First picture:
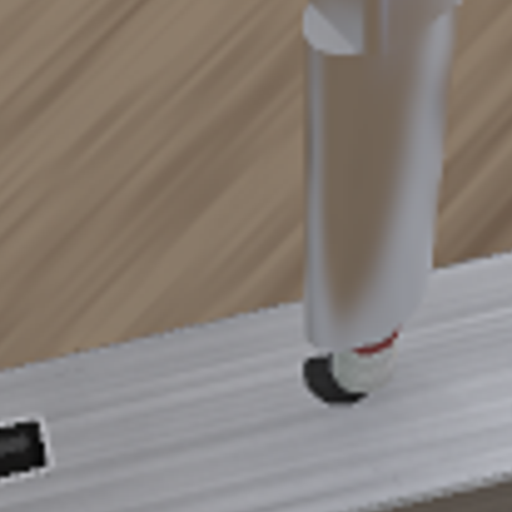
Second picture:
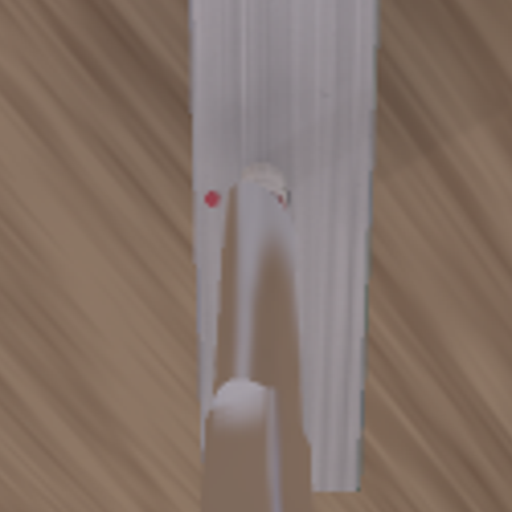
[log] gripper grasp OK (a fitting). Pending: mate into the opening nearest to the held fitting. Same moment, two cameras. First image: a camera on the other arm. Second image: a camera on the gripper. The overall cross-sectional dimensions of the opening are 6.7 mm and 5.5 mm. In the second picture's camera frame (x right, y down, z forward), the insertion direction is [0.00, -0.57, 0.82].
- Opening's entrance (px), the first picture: x=340, y=372
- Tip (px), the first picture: x=363, y=366
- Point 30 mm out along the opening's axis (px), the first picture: x=350, y=198
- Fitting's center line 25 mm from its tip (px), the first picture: x=371, y=224
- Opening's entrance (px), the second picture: x=261, y=198
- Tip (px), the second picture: x=261, y=183
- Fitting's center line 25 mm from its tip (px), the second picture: x=260, y=278
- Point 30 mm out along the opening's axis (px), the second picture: x=260, y=314
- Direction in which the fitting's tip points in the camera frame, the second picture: [0.00, -0.58, 0.82]
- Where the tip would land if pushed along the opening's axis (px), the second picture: x=261, y=182
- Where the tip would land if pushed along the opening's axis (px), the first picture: x=363, y=366

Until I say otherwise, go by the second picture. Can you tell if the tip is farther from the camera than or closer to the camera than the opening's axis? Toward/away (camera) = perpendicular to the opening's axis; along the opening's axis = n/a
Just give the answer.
Closer

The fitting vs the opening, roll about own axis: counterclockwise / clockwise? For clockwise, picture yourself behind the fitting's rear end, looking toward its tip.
Counterclockwise

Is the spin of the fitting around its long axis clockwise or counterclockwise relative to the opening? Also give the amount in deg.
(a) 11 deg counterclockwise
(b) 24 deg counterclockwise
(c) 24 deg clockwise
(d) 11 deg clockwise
b

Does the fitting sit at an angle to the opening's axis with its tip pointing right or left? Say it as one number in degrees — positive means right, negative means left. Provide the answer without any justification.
0

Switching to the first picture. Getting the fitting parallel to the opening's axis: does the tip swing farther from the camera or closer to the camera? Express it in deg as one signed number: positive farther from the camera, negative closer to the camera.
0
